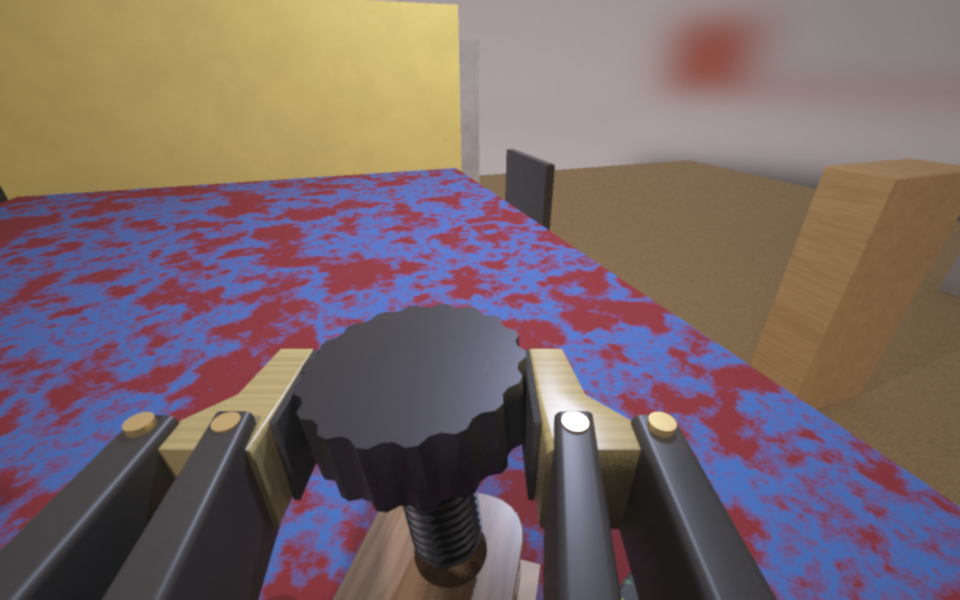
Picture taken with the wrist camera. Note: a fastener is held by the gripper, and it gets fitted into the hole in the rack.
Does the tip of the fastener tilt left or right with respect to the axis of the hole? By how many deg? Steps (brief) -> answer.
Tip at [448, 534]
50 mm back along its center line: [420, 398]
If it were straight, that would be at [439, 397]
The difference has a component of 19.6 px left
At about 4.5 px/mm, that's 19.6 / 4.5 = 4.4 mm
Its back end leans asin(4.4 / 50) = 5° that way, so its tip points right
So: right, 5 degrees
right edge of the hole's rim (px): [486, 544]
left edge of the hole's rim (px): [414, 553]
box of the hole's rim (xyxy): [414, 515, 487, 587]
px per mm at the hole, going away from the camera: 3.4
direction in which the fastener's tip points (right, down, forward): [0.09, 0.88, 0.48]
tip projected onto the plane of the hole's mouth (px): [449, 550]
